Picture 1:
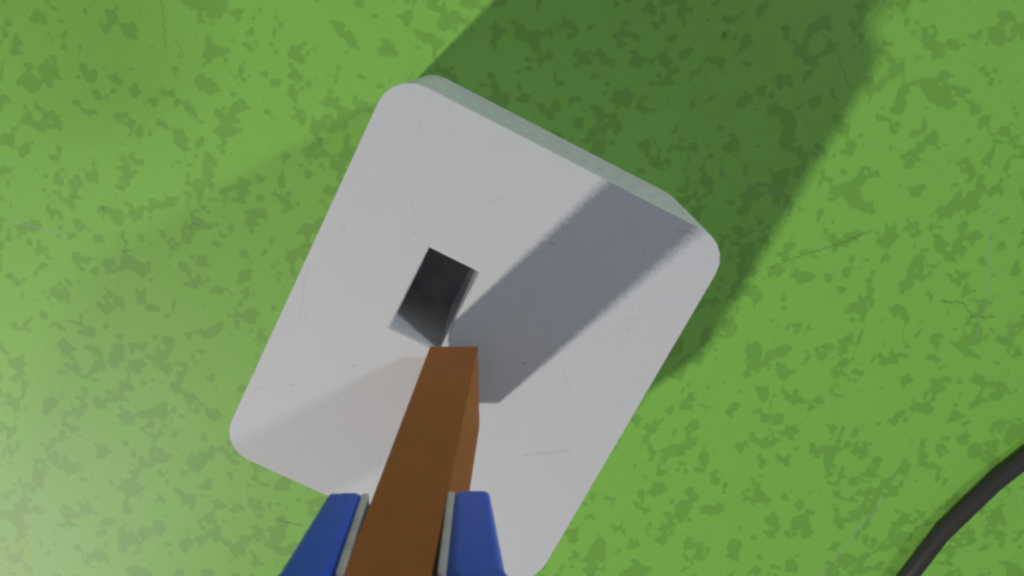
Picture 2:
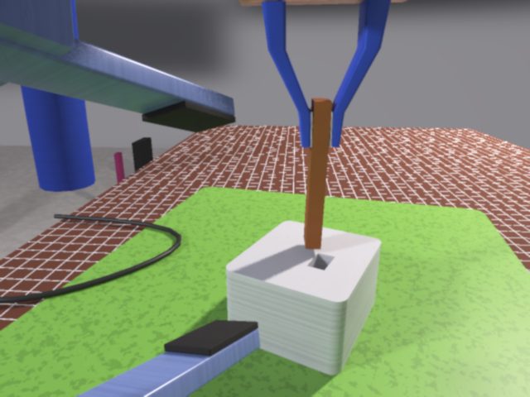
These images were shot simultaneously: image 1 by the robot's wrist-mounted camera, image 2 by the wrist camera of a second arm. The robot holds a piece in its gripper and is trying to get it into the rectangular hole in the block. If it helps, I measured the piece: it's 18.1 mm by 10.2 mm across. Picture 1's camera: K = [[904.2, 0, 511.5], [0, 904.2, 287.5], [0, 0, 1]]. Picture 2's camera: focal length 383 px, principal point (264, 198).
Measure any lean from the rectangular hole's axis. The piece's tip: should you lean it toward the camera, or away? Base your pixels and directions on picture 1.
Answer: toward
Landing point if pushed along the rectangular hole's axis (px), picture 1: (456, 379)
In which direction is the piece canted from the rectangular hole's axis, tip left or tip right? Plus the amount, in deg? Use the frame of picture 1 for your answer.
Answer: 1° right
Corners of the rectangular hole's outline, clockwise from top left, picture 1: (429, 247), (479, 272), (439, 350), (389, 327)
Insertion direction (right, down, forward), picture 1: [0.01, -0.26, 0.97]
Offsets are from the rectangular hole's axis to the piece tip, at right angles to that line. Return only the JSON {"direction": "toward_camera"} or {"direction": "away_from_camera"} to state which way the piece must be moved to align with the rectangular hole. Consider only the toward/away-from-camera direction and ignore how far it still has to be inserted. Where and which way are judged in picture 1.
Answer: {"direction": "toward_camera"}
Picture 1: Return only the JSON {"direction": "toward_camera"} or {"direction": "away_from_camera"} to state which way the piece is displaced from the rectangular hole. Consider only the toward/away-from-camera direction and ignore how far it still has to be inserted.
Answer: {"direction": "away_from_camera"}
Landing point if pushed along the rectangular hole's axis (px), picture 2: (311, 248)
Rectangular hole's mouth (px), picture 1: (434, 299)
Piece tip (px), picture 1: (455, 386)
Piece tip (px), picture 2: (311, 242)
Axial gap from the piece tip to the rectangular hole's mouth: 4.1 mm
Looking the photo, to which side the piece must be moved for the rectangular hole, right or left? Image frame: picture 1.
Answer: Left
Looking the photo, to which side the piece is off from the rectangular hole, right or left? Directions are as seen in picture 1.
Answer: Right
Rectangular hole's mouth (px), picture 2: (320, 261)
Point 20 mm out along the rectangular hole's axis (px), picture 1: (424, 328)
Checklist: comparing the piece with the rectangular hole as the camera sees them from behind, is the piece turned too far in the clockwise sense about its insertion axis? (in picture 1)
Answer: No
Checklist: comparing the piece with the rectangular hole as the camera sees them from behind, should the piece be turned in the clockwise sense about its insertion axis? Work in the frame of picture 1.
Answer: Yes
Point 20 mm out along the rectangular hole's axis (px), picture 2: (322, 232)
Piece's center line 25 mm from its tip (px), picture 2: (314, 209)
